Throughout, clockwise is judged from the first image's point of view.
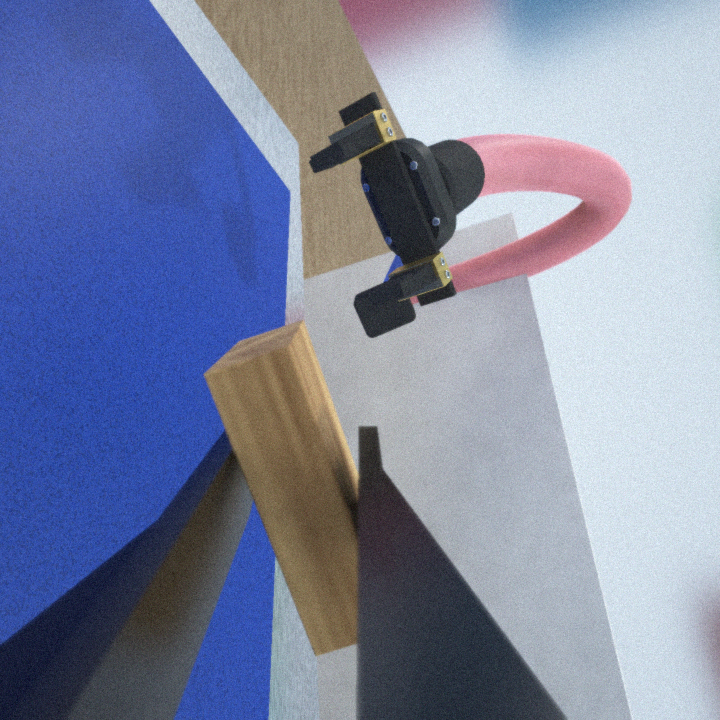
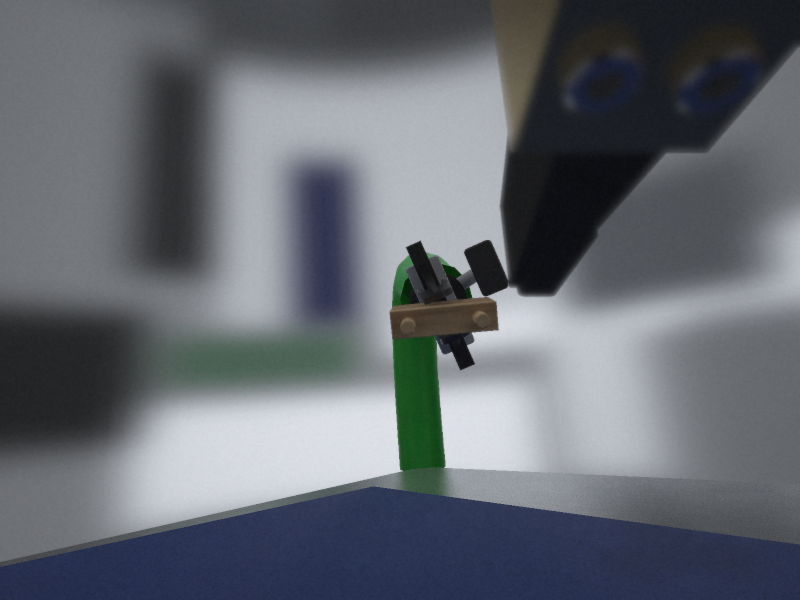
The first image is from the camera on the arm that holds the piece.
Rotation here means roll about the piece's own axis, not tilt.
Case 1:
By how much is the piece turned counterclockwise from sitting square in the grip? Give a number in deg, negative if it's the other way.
18
